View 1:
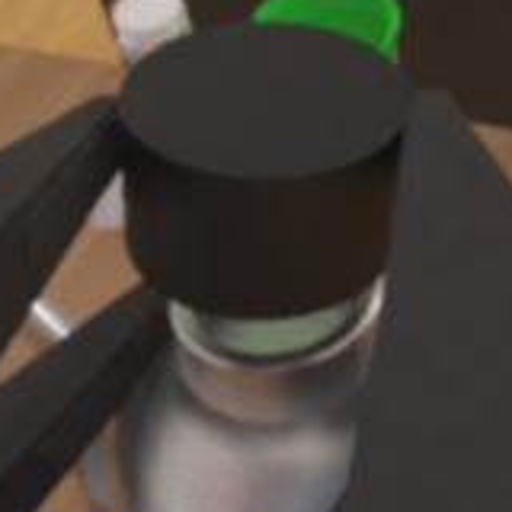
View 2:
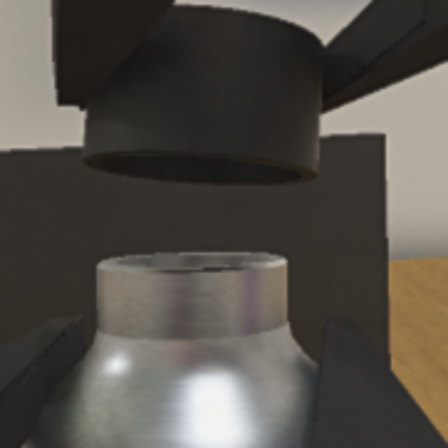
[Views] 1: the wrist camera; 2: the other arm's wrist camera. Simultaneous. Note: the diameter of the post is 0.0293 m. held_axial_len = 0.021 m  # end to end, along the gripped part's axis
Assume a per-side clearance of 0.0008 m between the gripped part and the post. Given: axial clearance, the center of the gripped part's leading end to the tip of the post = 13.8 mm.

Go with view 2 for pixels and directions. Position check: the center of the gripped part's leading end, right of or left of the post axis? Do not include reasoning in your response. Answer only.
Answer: right
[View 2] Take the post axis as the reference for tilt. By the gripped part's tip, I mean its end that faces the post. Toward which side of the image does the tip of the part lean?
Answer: Left
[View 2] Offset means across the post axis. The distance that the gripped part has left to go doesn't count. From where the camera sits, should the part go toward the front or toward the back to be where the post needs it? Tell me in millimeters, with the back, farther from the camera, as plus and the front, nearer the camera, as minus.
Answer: +2.9 mm
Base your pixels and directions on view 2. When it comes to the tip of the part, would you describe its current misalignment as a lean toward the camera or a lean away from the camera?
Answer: Toward
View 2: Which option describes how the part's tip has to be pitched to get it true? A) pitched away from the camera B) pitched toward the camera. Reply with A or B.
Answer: A
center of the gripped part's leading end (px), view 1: [264, 225]
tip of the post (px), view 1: [276, 284]
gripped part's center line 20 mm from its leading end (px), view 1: [267, 95]
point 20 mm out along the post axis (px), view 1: [261, 172]
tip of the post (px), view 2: [193, 259]
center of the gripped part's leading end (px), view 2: [201, 171]
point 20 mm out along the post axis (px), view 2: [191, 132]
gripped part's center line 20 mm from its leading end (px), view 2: [209, 44]
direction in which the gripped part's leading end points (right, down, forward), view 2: [-0.04, 0.99, -0.12]
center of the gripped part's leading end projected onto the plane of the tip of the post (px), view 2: [203, 261]
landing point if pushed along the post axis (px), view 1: [275, 302]
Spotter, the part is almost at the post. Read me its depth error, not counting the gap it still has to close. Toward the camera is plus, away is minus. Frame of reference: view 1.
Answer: +3.2 mm
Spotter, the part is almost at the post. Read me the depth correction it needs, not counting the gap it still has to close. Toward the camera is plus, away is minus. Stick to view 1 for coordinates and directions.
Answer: -3.2 mm
